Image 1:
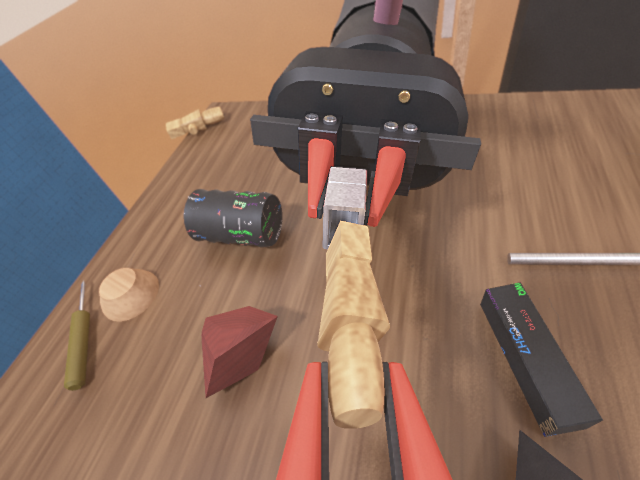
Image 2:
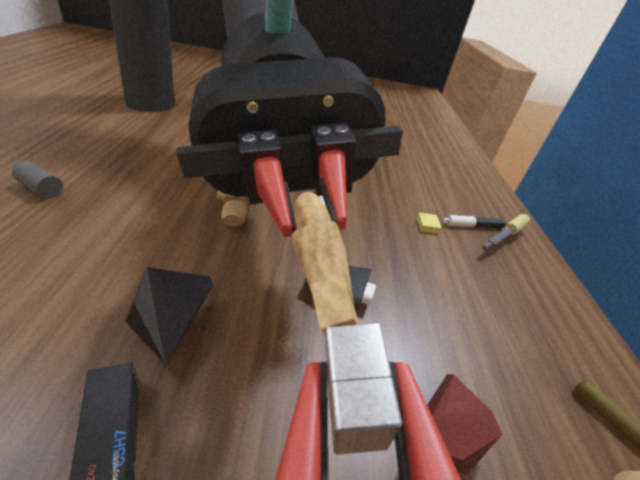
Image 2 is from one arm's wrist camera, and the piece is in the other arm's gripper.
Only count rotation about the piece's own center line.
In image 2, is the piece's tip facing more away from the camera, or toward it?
toward

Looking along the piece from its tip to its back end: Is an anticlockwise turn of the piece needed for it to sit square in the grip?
no

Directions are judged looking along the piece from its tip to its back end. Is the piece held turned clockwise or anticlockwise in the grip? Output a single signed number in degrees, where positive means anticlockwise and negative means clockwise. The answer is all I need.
15

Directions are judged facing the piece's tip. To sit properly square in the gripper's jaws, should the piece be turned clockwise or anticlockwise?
clockwise

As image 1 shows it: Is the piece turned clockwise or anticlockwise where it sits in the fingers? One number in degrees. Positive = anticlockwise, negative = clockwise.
-15
